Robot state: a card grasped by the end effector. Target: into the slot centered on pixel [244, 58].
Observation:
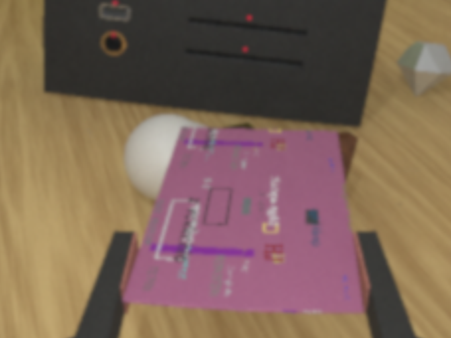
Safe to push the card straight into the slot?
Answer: Not yet. Tilt the card's rear end 4 degrees right, pivoting on its tip. Roll it 7 degrees clockwise, as seen from its rear end. Shift the card 5 mm left and 5 mm farther from the camera. Then push it straight in.
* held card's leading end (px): (258, 130)
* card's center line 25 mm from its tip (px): (255, 168)
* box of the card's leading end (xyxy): [185, 126, 332, 133]
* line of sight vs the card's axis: 28 degrees
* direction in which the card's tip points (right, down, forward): [0.06, -0.34, 0.94]
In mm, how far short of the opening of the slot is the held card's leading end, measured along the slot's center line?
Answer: Hard to tell from this far: about 56 to 85 mm. A closer look would settle it.
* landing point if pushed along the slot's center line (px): (255, 47)
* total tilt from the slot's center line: 4 degrees
